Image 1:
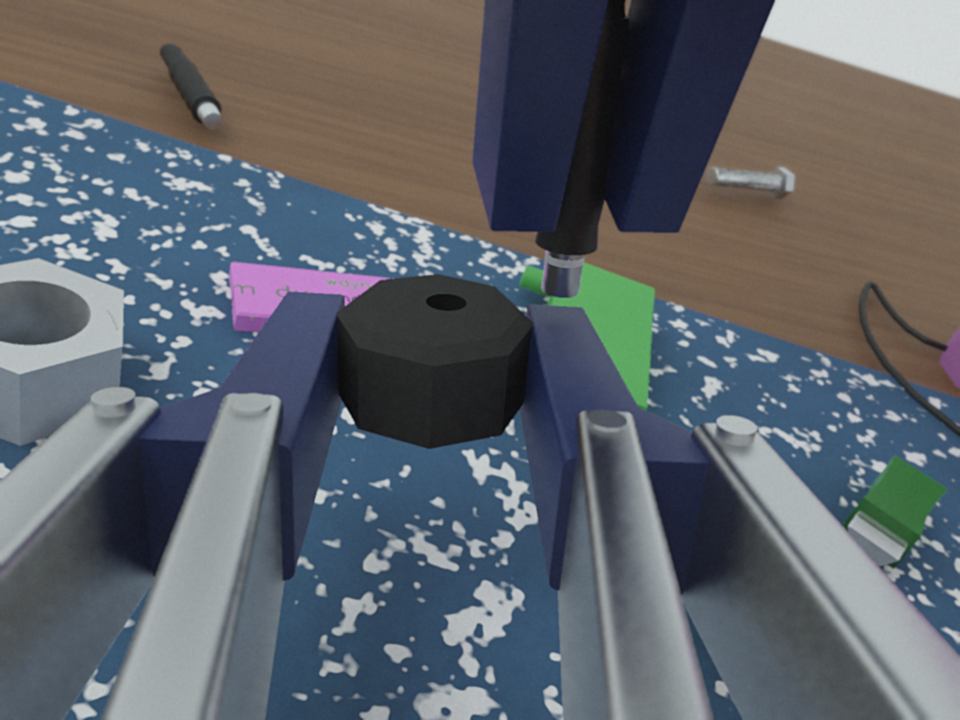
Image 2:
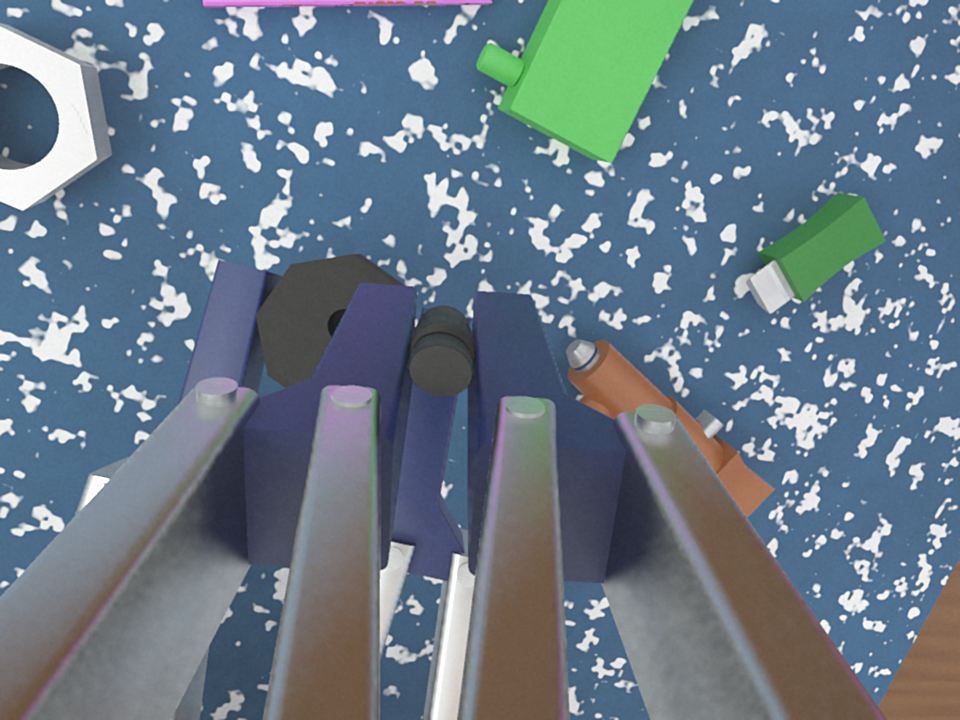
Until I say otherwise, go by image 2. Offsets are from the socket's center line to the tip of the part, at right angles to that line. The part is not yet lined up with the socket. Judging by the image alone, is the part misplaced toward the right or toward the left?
Toward the right
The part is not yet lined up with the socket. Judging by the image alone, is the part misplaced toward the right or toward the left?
Toward the right
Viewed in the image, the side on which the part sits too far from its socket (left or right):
Right
